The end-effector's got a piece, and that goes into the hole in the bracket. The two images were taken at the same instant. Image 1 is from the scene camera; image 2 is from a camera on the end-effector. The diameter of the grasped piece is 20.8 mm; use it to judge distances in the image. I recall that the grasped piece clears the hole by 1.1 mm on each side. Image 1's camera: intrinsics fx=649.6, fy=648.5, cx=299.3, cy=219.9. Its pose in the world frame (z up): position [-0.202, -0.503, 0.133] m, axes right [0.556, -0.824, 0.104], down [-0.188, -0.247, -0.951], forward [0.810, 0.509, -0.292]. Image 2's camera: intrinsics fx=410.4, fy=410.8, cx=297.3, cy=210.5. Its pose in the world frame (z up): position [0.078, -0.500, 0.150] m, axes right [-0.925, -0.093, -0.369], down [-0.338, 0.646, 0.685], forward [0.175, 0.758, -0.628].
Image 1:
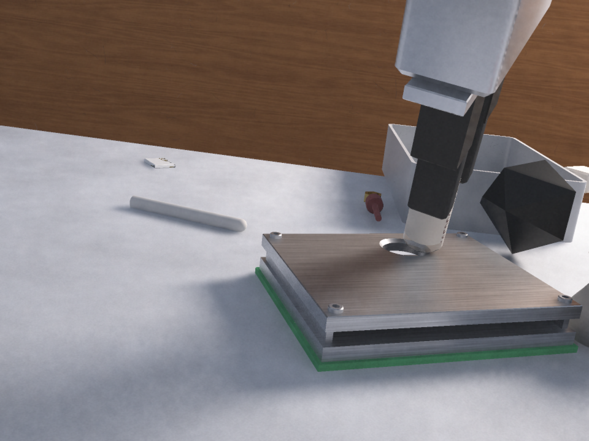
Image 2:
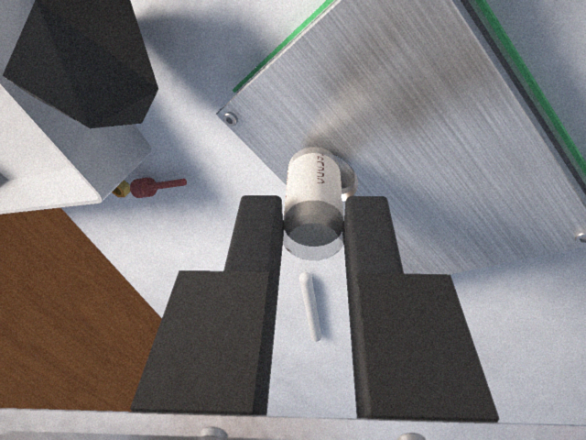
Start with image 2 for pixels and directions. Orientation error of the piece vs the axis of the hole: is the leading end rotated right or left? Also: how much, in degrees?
Left, 15°
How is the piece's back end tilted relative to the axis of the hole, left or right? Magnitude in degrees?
Right, 15°
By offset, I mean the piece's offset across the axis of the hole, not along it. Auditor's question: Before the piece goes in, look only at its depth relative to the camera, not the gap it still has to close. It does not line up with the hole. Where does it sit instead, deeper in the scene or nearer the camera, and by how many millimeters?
Nearer the camera, 5.3 mm
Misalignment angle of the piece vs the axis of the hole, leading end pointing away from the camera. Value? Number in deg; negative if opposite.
15
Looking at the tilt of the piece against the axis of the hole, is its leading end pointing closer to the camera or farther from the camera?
Farther
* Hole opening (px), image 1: (404, 246)
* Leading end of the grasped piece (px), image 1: (422, 242)
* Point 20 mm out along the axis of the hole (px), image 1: (410, 210)
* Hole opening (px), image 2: (327, 178)
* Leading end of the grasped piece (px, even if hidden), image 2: (314, 166)
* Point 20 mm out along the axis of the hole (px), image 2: (311, 210)
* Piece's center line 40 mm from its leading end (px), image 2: (313, 231)
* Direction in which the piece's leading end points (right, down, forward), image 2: [0.04, -0.63, 0.78]
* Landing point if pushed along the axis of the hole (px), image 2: (316, 161)
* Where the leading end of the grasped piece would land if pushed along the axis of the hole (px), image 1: (421, 247)
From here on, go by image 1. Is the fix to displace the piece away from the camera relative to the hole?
No
